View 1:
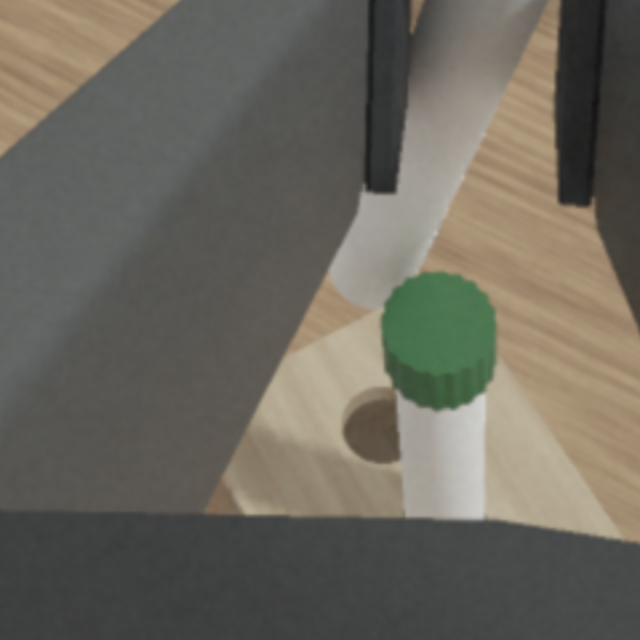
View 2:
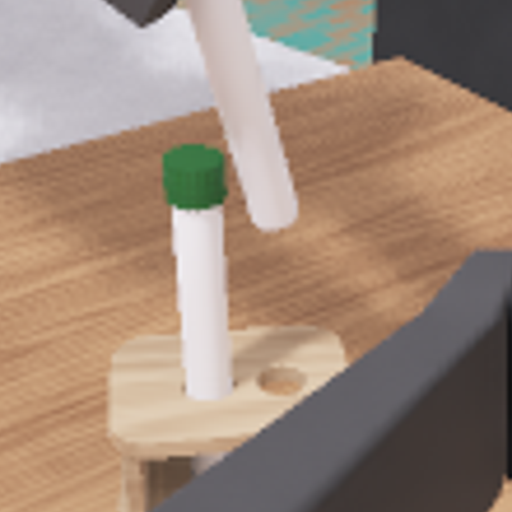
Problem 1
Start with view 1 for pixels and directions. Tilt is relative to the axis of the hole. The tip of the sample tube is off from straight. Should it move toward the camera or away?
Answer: toward
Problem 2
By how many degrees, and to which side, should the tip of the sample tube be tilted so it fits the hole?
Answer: 10.3° to the right
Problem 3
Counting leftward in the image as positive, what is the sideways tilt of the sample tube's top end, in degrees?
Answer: -10.3°
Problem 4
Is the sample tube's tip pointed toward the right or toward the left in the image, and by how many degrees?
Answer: Toward the left, 10.3°
